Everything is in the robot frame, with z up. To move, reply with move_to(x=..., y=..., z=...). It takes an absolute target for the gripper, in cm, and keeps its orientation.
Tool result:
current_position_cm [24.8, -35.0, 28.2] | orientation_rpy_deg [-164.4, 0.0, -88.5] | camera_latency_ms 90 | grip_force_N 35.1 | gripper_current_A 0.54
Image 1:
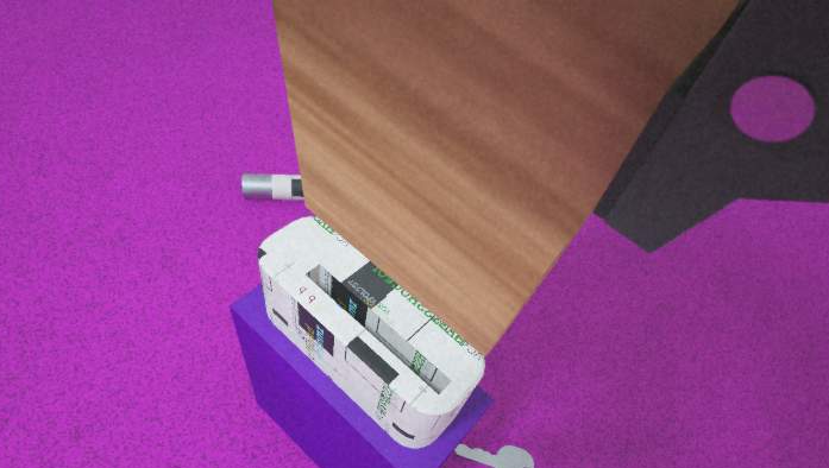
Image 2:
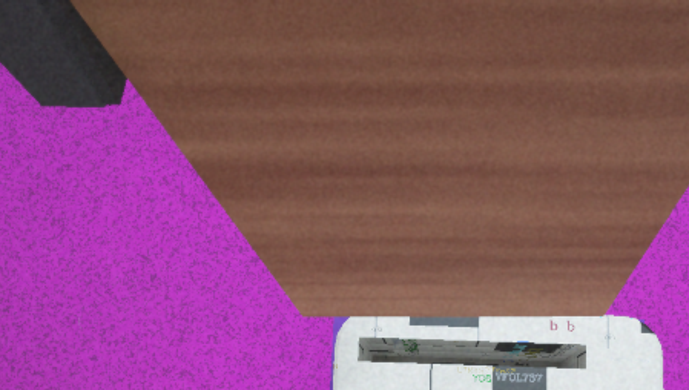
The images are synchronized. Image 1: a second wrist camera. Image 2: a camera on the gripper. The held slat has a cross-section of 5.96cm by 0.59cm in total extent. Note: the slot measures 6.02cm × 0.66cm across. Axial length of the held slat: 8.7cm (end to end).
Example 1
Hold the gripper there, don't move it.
move_to(x=24.8, y=-35.0, z=28.2)
